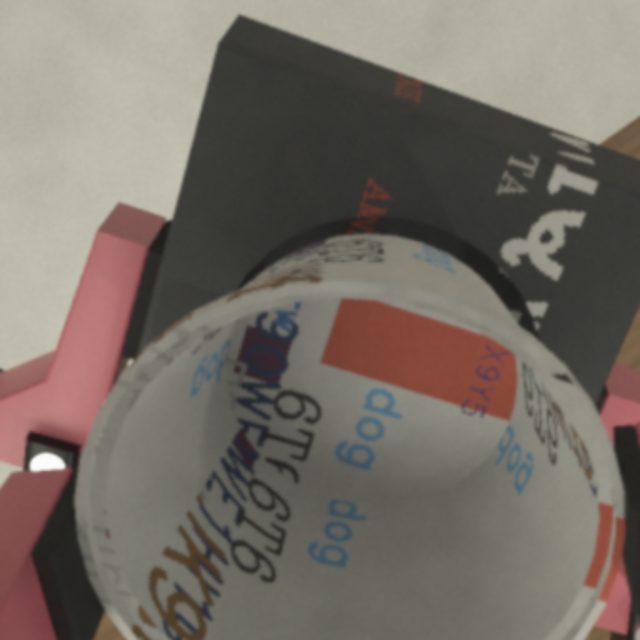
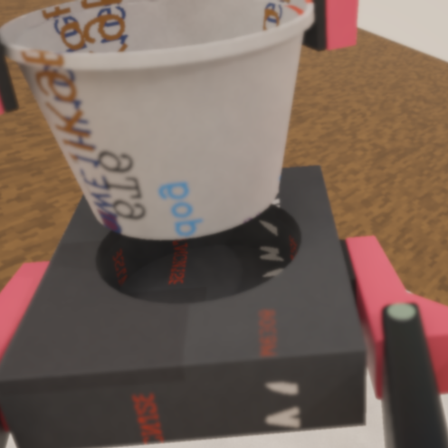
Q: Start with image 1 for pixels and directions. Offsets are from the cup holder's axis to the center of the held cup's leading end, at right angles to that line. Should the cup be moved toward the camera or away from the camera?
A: away from the camera

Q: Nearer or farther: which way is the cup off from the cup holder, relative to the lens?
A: Nearer

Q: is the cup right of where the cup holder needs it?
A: no
